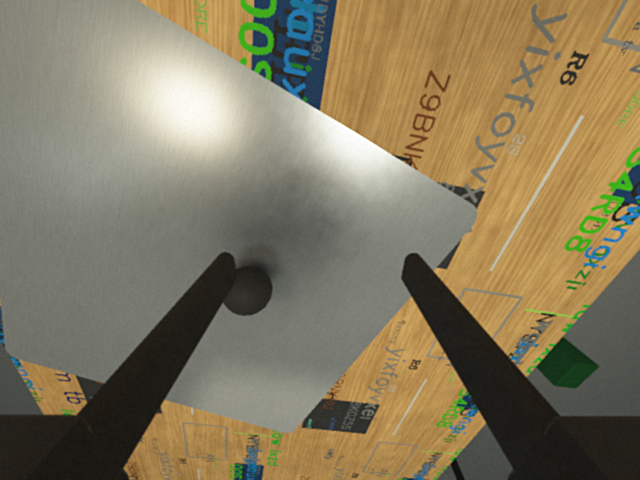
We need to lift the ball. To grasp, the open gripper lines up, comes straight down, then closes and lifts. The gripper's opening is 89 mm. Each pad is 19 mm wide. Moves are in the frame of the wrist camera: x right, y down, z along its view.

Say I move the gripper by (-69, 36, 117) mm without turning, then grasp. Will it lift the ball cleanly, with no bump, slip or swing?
Yes.
